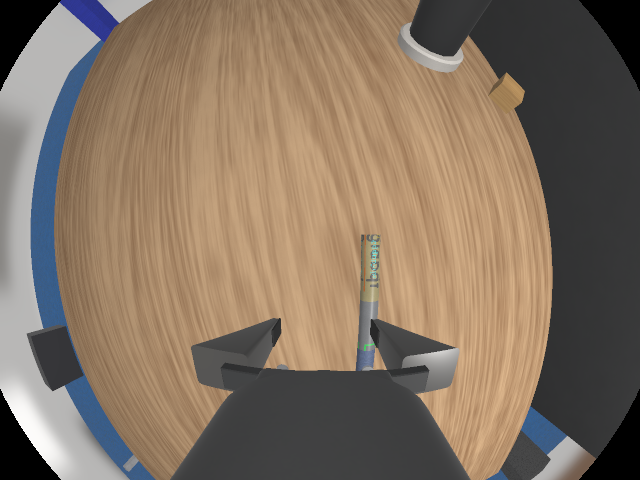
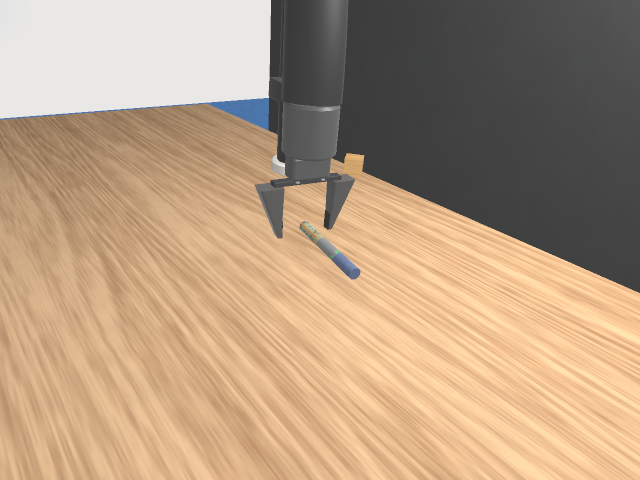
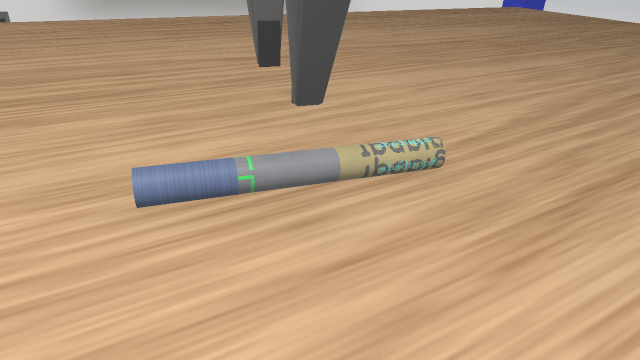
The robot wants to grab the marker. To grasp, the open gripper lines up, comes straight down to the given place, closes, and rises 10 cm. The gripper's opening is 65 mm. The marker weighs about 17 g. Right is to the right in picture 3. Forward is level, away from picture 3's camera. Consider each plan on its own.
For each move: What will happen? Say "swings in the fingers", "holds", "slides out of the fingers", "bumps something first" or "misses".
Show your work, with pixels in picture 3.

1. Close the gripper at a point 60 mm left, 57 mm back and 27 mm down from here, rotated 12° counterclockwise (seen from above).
Open fingertips: (112, 151) and (142, 221)
Their height above the table: 10 mm
Way in: clear.
The fingers overlap it by 6 mm from their tips.
They meet a corner or a slope.
That's too steep for friction to hold.
Answer: slides out of the fingers

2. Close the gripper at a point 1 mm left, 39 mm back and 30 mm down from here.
Open fingertips: (260, 143) and (297, 208)
Their height above the table: 8 mm
Way in: clear.
The fingers overlap it by 8 mm from their tips.
Width at the pads: 15 mm
Once gripped, the pads press on it head-on.
Weight: about 17 g
Center of mass: (301, 168), 12 mm horizontally from the middle of where it's gripped
The pads can hold that.
Answer: holds

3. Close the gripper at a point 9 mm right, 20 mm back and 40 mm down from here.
Open fingertips: (283, 148) and (322, 207)
Their height above the table: -3 mm
Way in: a finger hits the table at (336, 200).
Answer: bumps something first
